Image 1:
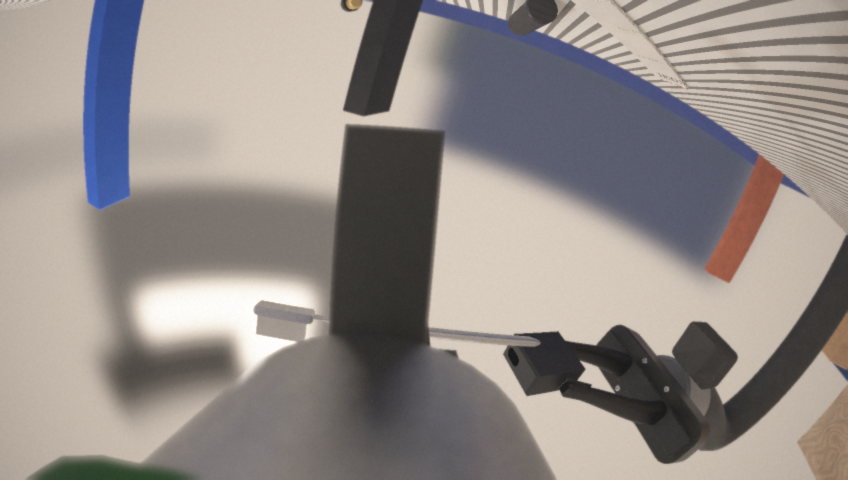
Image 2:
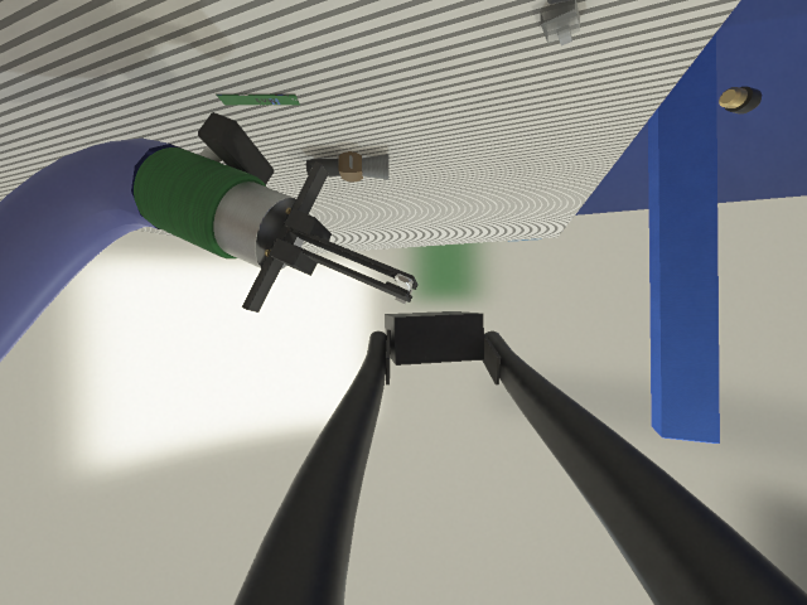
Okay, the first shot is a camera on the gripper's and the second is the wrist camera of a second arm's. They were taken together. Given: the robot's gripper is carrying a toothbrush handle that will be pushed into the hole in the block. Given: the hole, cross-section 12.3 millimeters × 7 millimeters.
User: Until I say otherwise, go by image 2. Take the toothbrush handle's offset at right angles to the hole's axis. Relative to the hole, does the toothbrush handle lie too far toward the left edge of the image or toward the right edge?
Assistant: It lies too far toward the left edge.
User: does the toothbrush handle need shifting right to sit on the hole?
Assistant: yes
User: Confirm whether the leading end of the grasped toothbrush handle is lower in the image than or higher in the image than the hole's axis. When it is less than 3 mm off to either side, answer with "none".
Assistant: higher
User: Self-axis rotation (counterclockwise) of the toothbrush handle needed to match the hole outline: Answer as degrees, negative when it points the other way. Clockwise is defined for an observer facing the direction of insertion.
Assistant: -27
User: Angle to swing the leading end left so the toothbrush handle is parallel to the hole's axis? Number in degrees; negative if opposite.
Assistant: -10
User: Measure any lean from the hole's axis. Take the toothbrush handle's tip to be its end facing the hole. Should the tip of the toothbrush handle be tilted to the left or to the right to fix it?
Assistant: The tip should be tilted to the right.
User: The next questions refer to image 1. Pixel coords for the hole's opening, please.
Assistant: (513, 357)
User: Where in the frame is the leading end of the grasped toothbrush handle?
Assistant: (537, 342)
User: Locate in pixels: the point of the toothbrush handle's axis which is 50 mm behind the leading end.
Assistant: (443, 334)
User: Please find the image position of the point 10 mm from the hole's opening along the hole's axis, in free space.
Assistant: (498, 358)
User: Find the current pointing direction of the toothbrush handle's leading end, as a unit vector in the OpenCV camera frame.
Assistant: [0.96, 0.17, 0.22]
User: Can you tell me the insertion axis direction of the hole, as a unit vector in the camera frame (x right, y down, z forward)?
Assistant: [0.93, 0.09, 0.36]
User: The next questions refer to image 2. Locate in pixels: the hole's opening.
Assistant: (433, 331)
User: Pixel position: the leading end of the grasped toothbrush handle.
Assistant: (403, 279)
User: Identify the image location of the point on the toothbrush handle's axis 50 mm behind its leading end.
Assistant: (404, 285)
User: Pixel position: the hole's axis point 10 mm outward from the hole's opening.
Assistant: (428, 329)
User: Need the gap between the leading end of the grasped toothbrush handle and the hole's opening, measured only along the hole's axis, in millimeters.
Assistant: 3.4 mm
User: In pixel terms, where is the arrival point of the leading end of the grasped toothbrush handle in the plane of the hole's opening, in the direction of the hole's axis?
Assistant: (405, 278)
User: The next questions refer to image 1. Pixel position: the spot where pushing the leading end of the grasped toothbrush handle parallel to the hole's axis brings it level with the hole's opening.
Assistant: (542, 341)
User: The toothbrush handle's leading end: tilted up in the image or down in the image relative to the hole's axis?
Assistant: down
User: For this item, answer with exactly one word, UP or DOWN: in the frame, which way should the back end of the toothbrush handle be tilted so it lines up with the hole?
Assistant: DOWN
